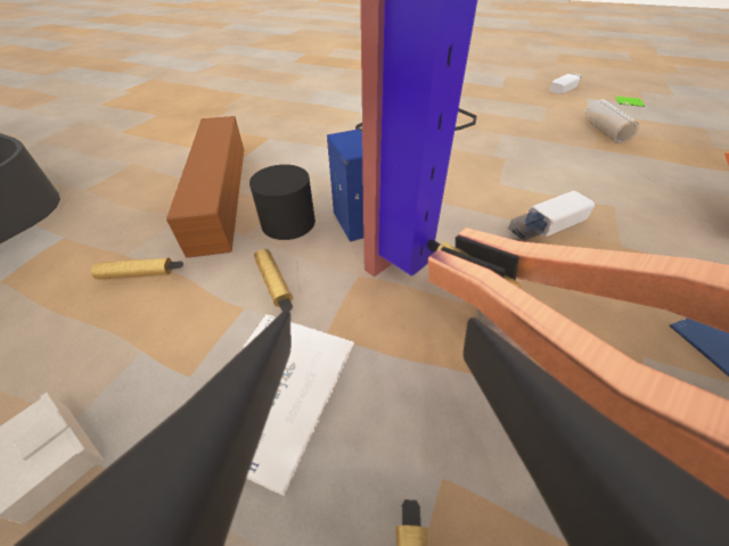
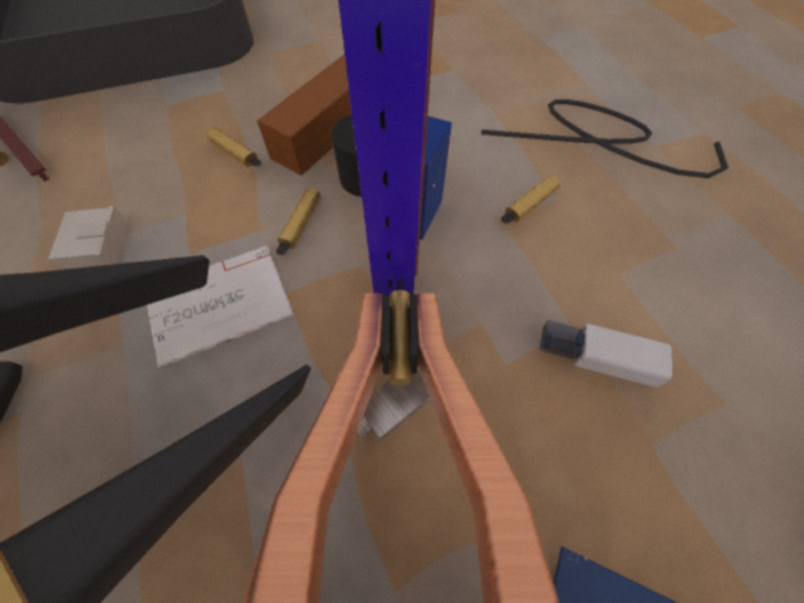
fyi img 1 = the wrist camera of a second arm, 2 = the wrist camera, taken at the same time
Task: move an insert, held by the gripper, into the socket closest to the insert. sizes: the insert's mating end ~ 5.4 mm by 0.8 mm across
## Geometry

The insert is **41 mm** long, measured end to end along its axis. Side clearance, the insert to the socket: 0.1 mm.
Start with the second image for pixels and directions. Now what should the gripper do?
Turn the insert 14° anticlockwise, as seen from its tail end. Shift the insert 4 mm to the left and 2 mm further from the camera. Then guide it straight in.
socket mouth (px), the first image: (421, 250)
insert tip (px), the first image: (427, 243)
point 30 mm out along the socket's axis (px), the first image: (482, 286)
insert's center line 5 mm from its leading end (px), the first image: (437, 248)
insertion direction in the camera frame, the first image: [-0.71, -0.50, 0.50]
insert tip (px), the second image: (398, 281)
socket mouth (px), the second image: (389, 283)
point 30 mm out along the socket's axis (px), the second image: (389, 353)
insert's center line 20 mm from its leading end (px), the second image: (399, 326)
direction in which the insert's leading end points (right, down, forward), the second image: [-0.01, -0.88, 0.48]
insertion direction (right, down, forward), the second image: [-0.01, -0.87, 0.49]
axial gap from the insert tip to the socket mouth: 0 mm
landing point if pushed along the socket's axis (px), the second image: (398, 280)
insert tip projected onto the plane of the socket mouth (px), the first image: (427, 243)
